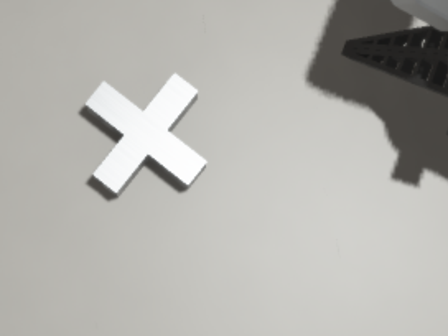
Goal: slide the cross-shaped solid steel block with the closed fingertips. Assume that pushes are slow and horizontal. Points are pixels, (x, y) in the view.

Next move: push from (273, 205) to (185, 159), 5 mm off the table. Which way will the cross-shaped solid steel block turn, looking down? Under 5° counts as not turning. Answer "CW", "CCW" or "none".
none

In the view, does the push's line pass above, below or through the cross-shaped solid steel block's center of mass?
Through it

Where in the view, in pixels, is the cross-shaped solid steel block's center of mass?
(146, 136)

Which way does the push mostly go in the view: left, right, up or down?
left
